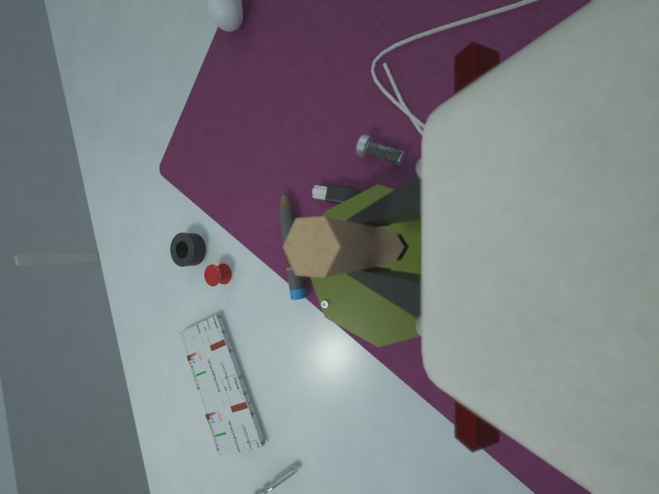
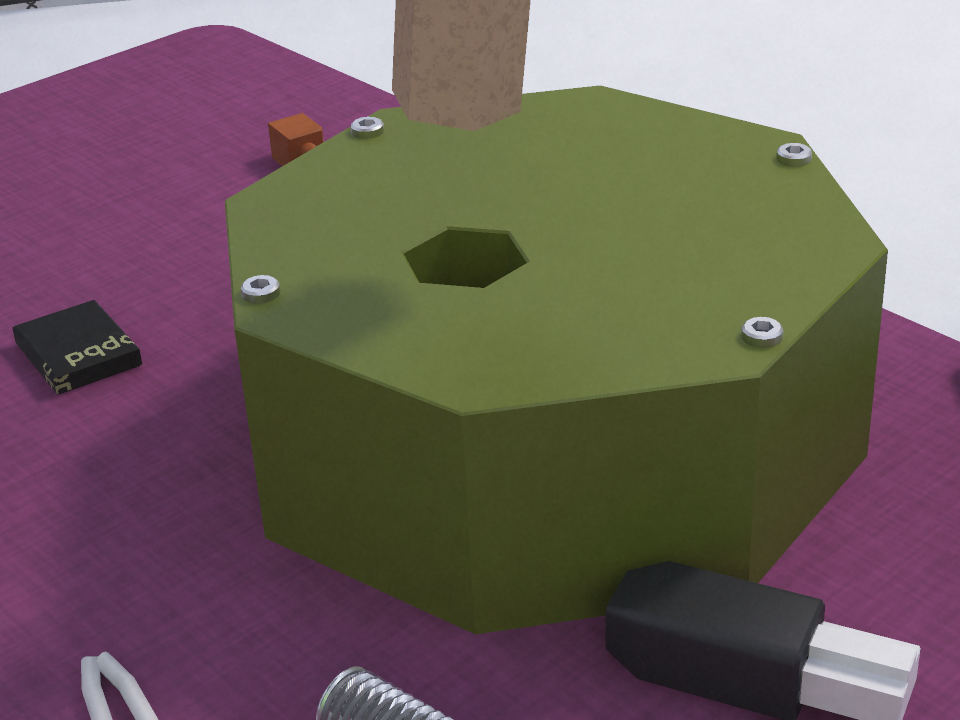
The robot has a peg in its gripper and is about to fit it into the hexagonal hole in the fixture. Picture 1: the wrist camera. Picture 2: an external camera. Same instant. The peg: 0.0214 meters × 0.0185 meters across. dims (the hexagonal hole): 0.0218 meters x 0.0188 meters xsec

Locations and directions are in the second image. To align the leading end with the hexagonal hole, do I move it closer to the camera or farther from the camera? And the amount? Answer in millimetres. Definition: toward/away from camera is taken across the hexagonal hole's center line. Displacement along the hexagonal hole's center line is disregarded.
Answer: 0 mm

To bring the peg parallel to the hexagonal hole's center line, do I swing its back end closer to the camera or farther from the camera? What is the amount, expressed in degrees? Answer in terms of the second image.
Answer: 1.8 degrees farther
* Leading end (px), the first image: [386, 247]
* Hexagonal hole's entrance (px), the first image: [392, 246]
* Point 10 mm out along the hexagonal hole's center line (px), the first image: [390, 246]
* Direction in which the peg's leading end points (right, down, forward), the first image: [0.48, 0.00, 0.88]
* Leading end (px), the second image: [455, 100]
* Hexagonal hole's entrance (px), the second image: [464, 256]
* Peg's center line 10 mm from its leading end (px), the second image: [459, 43]
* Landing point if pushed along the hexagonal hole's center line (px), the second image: [464, 256]
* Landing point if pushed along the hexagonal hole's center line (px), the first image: [392, 247]
